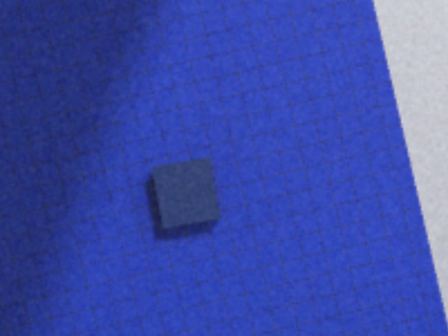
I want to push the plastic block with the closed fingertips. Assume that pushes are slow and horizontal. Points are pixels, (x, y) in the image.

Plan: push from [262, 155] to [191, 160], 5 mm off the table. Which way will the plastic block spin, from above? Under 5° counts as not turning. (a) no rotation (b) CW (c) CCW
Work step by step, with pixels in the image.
In the image, it goes mostly left.
The center of mass is at [187, 192].
The push's line passes above the center of mass.
Pushing left, above the center of mass, turns it counterclockwise.
Answer: c
